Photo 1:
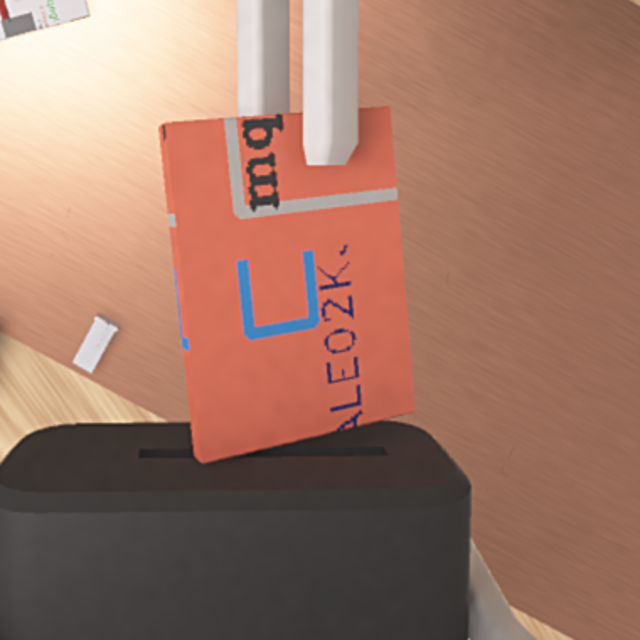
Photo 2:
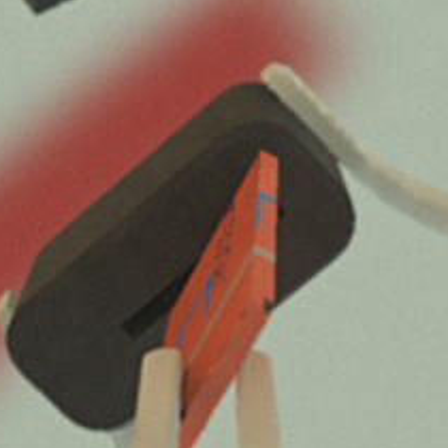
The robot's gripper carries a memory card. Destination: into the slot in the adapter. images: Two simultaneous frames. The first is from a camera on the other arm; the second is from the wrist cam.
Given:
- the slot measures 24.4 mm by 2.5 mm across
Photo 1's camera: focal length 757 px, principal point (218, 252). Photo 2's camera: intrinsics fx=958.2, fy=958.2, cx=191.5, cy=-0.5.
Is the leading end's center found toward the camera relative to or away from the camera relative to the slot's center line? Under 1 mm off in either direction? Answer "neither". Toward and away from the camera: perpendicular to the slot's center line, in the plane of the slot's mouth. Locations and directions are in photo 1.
away

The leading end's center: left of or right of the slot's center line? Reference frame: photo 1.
right

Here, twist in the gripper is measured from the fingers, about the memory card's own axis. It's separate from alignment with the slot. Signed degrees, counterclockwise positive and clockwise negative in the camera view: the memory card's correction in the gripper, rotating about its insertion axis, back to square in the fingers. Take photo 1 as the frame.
25.9°

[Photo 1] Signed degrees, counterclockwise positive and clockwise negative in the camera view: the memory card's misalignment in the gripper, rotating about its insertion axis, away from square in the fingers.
-25.9°

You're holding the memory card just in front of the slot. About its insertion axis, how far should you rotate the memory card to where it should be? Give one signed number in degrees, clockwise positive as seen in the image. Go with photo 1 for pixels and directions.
+21.6°

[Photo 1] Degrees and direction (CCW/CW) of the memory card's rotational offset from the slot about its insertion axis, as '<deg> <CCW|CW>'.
21.6 CCW

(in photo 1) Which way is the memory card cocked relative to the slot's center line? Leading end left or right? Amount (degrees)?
right, 5.2 degrees

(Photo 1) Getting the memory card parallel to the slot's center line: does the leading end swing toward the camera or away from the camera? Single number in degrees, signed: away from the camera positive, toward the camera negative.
0.5
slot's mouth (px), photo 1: (262, 452)
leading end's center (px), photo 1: (309, 434)
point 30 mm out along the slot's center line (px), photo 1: (259, 145)
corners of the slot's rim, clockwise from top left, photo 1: (139, 449), (383, 446), (389, 455), (137, 458)
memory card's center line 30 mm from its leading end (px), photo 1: (281, 135)
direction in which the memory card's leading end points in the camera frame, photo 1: [0.10, 0.99, 0.09]
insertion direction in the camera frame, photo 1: [0.01, 0.99, 0.11]
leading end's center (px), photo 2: (222, 238)
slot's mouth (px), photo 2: (201, 270)
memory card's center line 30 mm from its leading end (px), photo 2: (199, 403)
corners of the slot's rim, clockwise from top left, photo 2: (119, 325), (271, 198), (286, 213), (133, 340)
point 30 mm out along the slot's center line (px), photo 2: (198, 429)
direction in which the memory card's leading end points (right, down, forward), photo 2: [0.10, -0.23, 0.97]
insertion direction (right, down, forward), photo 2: [0.02, -0.19, 0.98]
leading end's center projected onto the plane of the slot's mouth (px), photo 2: (222, 234)
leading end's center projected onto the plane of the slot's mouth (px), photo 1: (309, 445)
